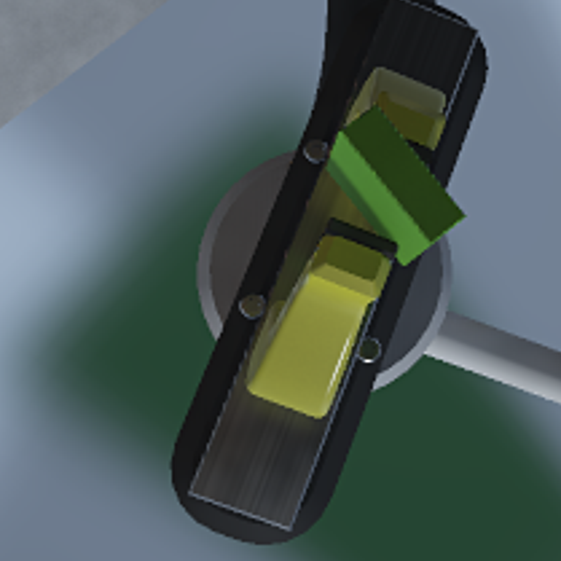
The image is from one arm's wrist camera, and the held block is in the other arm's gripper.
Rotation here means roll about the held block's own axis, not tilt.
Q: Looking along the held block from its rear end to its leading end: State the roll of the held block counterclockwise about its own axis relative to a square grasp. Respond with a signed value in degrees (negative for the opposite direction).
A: +30
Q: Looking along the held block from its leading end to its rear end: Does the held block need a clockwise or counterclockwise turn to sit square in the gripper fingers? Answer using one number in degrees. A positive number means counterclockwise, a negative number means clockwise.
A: +30
